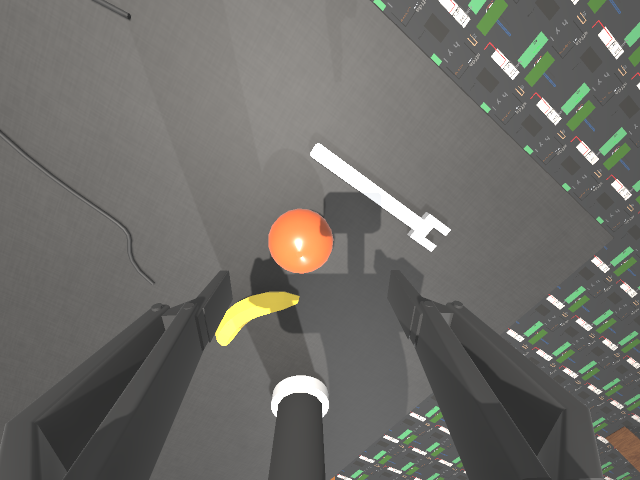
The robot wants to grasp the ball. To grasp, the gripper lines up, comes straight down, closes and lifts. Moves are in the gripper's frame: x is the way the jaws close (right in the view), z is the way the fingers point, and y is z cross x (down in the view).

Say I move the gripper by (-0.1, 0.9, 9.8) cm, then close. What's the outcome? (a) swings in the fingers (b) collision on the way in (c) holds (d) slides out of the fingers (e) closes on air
c

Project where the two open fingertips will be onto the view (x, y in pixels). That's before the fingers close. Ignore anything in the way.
(259, 243) and (359, 243)
